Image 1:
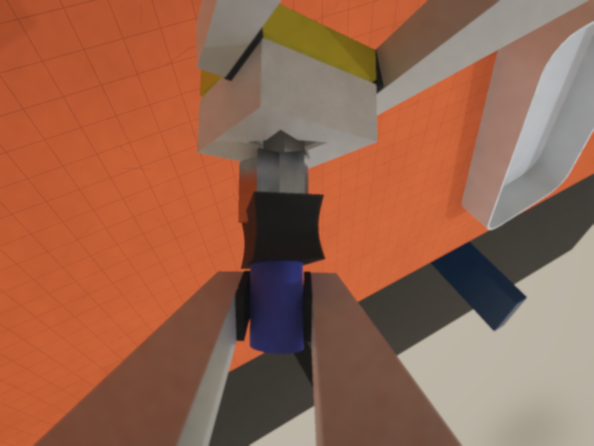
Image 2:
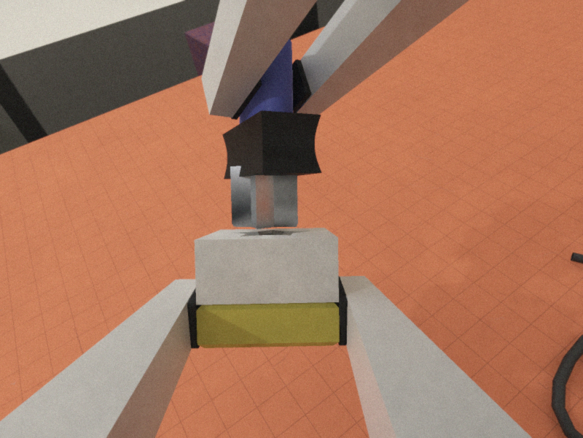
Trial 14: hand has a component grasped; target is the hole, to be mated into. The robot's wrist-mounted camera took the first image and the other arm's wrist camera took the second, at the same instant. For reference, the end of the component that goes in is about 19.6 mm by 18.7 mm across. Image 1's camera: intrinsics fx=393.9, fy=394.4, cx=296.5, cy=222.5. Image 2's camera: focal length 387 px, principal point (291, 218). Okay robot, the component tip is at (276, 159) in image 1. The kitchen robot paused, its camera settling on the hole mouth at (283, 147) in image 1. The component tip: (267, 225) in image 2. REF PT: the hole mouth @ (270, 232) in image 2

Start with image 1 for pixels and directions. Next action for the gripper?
Turn the component 23.1° clockwise, as seen from its back end. Shift the component 1.9 mm right and 4.8 mm closer to the camera. Then push it straight in.
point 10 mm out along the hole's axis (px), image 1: (282, 184)
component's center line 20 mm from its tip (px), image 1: (276, 231)
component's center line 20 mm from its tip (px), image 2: (265, 156)
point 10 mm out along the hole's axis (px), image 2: (269, 197)
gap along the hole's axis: 1.7 mm
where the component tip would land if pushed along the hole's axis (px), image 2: (267, 231)
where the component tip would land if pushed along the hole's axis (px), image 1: (276, 153)
